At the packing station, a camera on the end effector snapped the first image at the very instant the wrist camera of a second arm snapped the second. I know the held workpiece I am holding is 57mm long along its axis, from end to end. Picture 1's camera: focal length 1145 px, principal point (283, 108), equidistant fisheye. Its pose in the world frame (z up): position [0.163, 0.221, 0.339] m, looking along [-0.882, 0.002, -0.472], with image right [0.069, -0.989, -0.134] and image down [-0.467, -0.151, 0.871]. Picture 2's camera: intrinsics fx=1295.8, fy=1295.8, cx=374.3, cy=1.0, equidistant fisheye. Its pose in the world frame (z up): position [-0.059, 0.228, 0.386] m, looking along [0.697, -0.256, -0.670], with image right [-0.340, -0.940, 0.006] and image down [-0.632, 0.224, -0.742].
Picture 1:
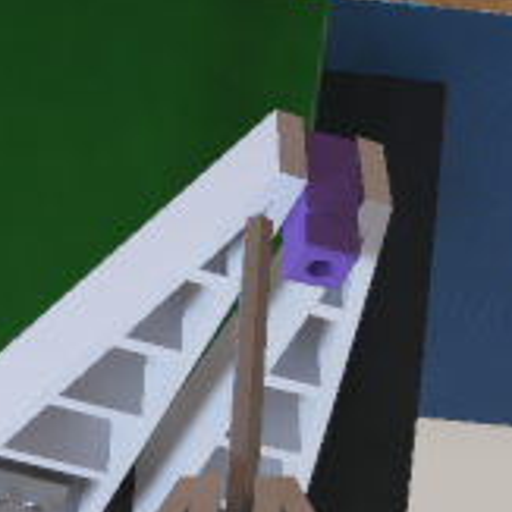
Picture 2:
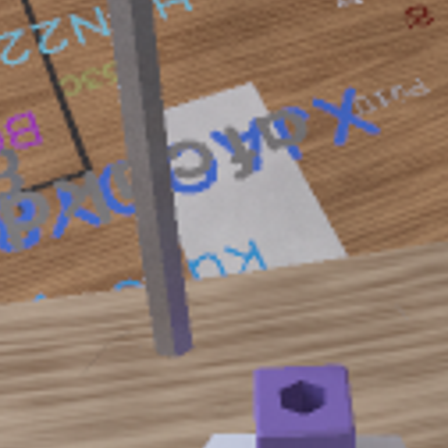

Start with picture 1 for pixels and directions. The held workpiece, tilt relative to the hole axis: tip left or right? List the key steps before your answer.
Tip at (259, 221)
30 mm back along its center line: (247, 407)
If it were straight, that would be at (254, 408)
The difference has a component of 7.9 px left
At about 7.95 px/mm, that's 7.9 / 7.95 = 1.0 mm
Its tail end leans asin(1.0 / 30) = 2° that way, so its tip points right
So: right
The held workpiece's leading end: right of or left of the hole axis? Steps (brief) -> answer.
Tip at (259, 221), hole at (321, 269)
Gap along the axis ≈ 0.2 mm
Pushed straight in, it lands at (259, 220)
Its miss has a component of 61.8 px left
Scale that way ≈ 6.87 px/mm
Offset = 61.8 / 6.87 = 9.0 mm
So: left
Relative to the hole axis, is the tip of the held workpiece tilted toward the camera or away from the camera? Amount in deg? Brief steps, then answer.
If it were straight, the held workpiece would be seen about 52° from end-on
It's seen about 52° from end-on
Its tail end leans 52 - 52 = 0°
So: 0 degrees
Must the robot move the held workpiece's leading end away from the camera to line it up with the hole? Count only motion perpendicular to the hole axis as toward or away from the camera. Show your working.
Picture 1: tip at (259, 221), hole at (321, 269)
Picture 2: tip at (173, 346), hole at (302, 397)
Let g be the gap along the axis, d the offset away from picture 1's camera, and s the offset to the right in picture 1
s ≈ -9.0 mm
In picture 1 it looks -6.8 mm out along the axis: 0.81 g + 0.58 d + 0.02 s = -6.8
In picture 2 it looks 5.3 mm out along the axis: 0.74 g - 0.63 d + 0.25 s = 5.3
Solving: g = 0.2 mm, d = -11.7 mm
So: yes
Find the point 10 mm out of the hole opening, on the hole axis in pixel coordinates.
(322, 325)
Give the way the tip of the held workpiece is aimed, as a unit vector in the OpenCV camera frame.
[0.04, -0.72, 0.69]
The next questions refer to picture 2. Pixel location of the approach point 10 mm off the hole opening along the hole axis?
(300, 316)
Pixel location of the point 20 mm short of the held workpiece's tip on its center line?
(150, 180)
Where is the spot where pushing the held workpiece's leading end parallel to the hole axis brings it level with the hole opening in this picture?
(173, 347)
